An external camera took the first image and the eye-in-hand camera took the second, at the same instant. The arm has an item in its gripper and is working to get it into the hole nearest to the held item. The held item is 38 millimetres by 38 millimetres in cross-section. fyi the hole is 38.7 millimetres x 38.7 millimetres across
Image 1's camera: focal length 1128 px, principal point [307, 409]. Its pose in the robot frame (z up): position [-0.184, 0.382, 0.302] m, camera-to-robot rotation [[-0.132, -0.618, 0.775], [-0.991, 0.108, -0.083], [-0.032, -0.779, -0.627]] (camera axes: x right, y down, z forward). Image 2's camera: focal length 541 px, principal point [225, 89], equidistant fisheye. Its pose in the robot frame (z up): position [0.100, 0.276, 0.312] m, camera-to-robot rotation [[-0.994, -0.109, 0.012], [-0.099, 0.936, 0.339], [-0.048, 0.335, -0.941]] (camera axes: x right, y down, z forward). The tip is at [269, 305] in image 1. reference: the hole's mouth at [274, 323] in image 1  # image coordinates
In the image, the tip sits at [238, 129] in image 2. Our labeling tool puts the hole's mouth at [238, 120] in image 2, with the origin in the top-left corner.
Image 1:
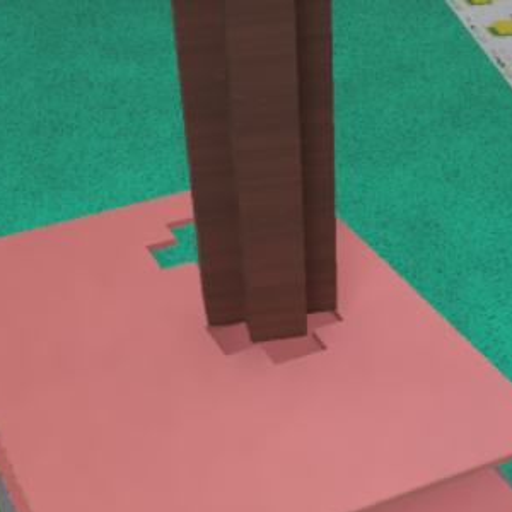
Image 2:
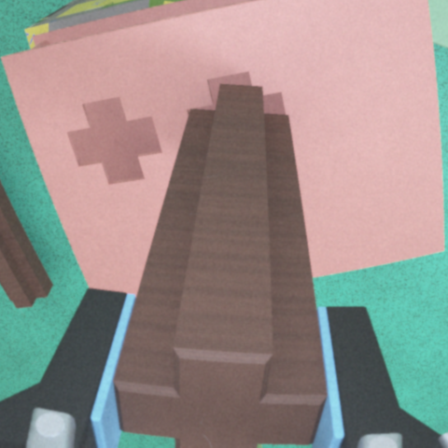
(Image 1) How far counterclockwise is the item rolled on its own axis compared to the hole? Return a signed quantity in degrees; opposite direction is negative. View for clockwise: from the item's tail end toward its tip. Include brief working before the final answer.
Across its tip, its midline runs from [209, 313] to [328, 298]
Matched to the hole, that would run from [213, 322] to [323, 290]
So it's rolled about 15° clockwise
Answer: -15
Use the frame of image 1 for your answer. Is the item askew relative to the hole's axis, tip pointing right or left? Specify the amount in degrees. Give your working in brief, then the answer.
Tip at [269, 305]
50 mm back along its center line: [259, 150]
If it were straight, that would be at [259, 150]
The difference has a component of 0.0 px left
At about 3.72 px/mm, that's 0.0 / 3.72 = 0.0 mm
Its tail end leans asin(0.0 / 50) = 0° that way
Answer: 0°
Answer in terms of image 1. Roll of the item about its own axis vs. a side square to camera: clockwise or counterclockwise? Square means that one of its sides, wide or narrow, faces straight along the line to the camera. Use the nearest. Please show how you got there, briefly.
Across its tip, its midline runs from [209, 313] to [328, 298]
Square to the camera, that would run from [209, 309] to [329, 302]
So it's rolled about 7° counterclockwise
Answer: Counterclockwise
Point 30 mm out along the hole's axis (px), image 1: [268, 235]
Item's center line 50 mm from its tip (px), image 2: [234, 194]
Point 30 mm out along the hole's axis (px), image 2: [235, 153]
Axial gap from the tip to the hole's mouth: 6.7 mm
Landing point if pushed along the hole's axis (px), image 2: [238, 122]
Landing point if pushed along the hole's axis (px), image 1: [270, 324]
